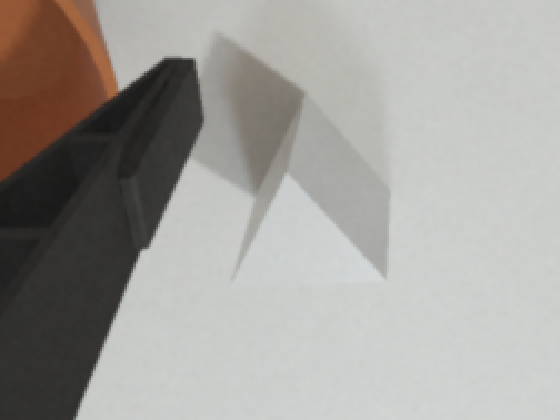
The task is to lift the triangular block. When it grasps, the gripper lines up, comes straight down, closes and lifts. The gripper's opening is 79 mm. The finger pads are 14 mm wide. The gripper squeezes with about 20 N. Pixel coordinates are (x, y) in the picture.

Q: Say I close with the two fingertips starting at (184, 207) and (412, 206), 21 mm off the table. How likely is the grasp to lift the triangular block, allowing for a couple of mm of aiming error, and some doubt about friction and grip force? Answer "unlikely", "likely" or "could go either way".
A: could go either way
